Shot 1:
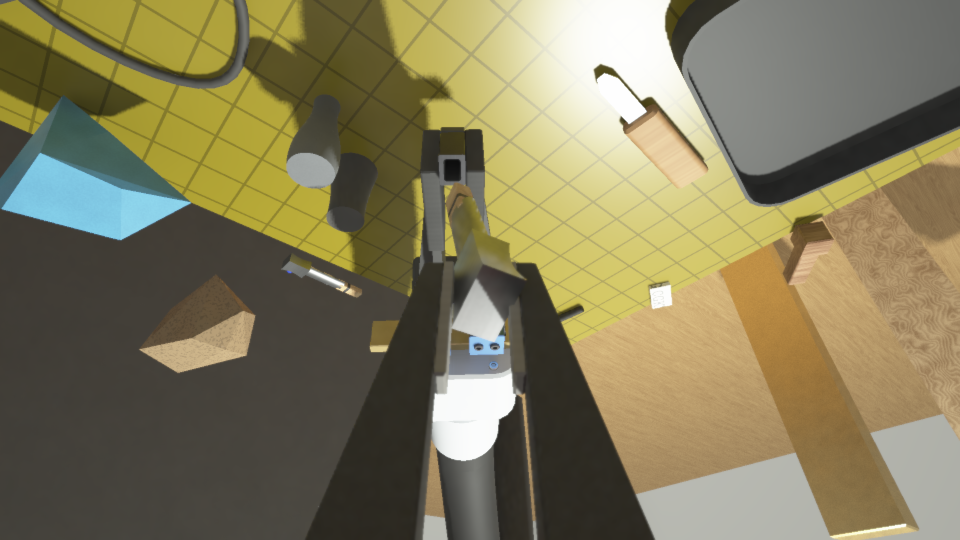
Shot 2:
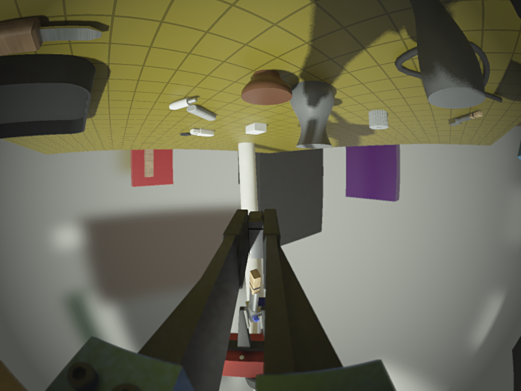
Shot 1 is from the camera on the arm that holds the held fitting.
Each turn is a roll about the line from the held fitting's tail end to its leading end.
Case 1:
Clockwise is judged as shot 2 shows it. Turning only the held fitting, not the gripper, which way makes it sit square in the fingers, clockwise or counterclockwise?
clockwise
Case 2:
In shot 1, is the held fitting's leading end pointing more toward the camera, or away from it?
away
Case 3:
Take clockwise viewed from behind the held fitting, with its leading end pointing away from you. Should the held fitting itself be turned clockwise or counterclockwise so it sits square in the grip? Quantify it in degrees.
counterclockwise, 25 degrees
